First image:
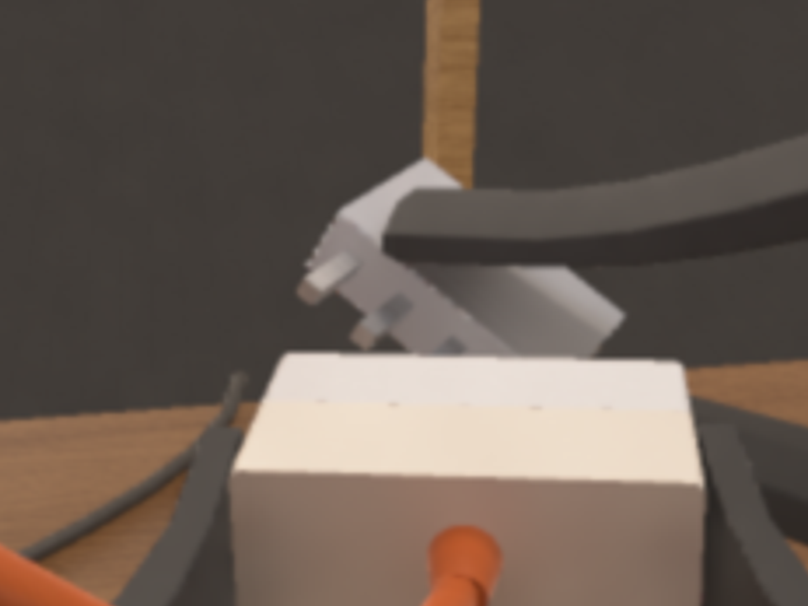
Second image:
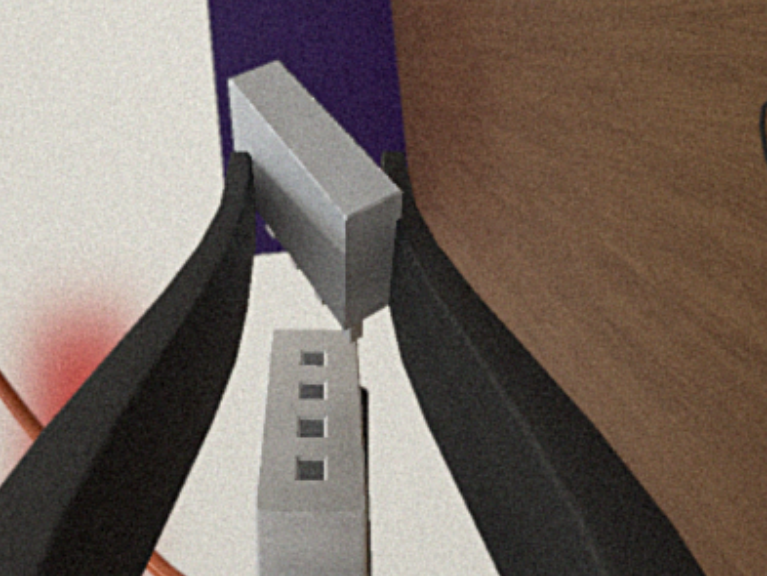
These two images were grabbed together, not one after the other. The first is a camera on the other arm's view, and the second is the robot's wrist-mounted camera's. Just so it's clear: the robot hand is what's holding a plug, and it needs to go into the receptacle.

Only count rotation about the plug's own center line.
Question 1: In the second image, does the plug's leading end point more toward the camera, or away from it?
away
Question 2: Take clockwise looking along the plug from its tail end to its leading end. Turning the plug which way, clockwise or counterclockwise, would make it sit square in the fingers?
clockwise
